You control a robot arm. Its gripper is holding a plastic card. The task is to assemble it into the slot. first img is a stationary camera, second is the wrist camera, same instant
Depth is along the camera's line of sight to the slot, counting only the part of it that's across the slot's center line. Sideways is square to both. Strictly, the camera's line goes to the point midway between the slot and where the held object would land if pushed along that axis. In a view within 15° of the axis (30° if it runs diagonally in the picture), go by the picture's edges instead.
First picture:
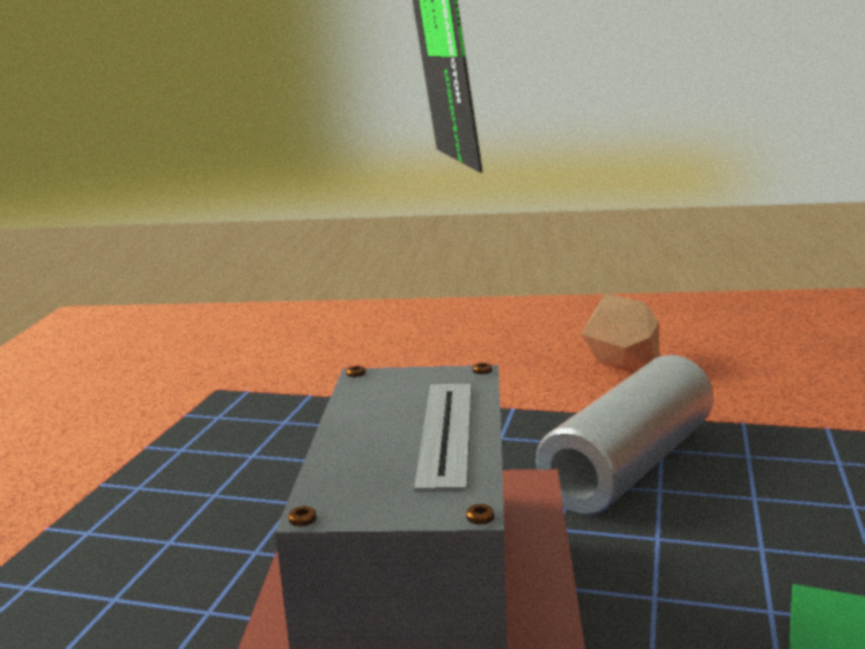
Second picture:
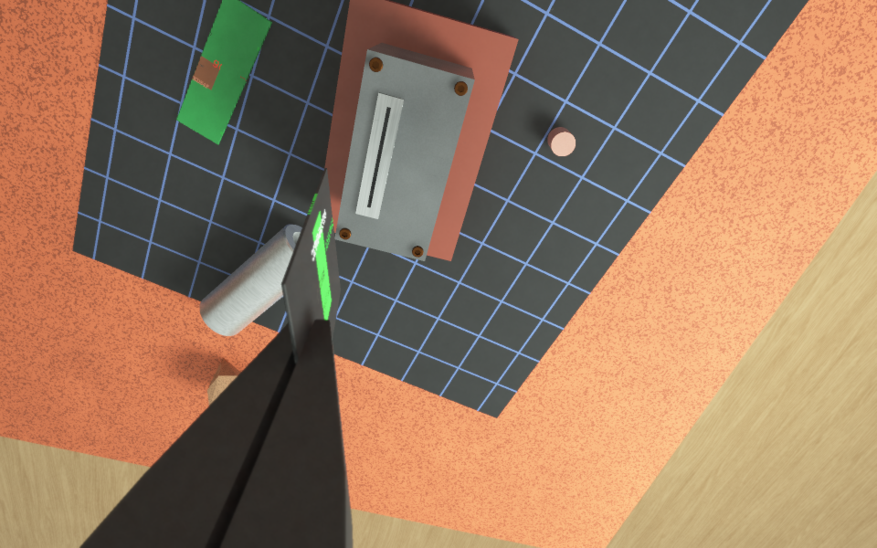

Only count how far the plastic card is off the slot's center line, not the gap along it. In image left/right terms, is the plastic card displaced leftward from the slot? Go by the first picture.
No
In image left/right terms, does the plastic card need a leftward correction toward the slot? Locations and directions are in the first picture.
Yes
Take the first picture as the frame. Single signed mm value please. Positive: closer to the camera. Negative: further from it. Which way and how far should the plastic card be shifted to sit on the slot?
11.1
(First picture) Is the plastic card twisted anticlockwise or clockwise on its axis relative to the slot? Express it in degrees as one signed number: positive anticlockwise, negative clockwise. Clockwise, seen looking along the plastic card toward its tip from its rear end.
14
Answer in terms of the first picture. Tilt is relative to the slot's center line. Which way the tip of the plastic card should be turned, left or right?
It should be turned to the left.
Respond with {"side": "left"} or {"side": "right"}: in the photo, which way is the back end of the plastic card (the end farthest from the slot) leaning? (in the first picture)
{"side": "left"}
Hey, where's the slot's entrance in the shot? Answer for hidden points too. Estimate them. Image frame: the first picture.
[445, 429]
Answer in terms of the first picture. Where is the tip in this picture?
[457, 160]
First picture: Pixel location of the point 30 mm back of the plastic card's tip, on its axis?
[439, 45]
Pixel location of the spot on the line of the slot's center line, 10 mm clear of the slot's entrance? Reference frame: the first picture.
[444, 396]
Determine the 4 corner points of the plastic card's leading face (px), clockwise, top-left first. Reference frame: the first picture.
[437, 150], [440, 150], [482, 172], [478, 173]
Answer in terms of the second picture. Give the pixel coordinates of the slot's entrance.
[378, 159]
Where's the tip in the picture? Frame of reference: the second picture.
[333, 233]
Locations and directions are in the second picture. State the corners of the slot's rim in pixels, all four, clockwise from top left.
[386, 107], [390, 108], [370, 207], [367, 206]
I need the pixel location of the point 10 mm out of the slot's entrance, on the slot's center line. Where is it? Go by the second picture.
[375, 165]
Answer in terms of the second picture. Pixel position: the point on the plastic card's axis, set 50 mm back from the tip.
[317, 299]
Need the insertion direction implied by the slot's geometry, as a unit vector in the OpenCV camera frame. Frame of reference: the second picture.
[0.03, -0.47, 0.88]
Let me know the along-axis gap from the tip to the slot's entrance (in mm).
74.1 mm
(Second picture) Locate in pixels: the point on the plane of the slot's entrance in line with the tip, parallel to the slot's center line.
[363, 177]
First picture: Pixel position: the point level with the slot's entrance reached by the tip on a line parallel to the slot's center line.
[467, 412]
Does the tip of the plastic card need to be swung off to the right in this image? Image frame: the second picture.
Yes.
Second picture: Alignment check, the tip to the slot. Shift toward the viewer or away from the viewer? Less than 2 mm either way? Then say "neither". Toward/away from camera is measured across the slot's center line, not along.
toward
